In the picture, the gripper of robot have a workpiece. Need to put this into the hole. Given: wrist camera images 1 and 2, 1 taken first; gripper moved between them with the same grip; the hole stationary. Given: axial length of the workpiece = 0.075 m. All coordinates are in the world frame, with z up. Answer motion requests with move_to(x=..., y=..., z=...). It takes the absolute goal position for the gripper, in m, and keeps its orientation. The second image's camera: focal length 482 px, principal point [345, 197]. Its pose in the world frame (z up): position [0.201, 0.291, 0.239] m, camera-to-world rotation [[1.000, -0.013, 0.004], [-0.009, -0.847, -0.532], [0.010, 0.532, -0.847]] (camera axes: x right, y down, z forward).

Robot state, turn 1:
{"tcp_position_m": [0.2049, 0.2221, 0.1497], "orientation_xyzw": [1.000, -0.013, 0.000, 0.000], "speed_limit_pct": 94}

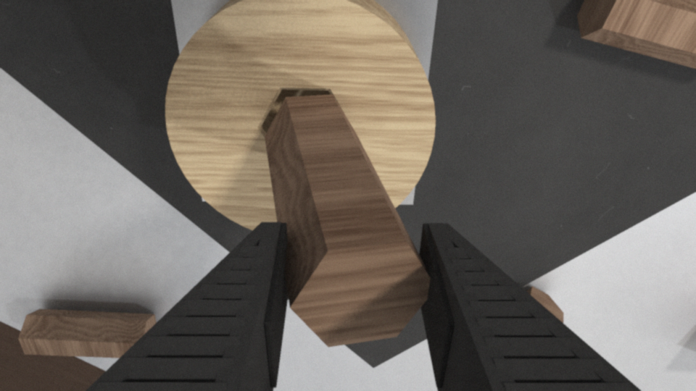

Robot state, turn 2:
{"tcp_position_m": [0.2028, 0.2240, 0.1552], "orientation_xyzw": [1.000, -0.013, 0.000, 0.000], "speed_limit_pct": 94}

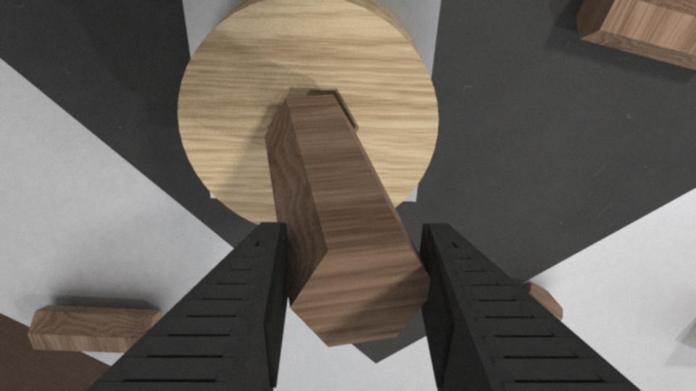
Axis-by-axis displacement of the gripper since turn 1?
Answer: [-0.0021, 0.0019, 0.0055]
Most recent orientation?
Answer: [1.000, -0.013, 0.000, 0.000]
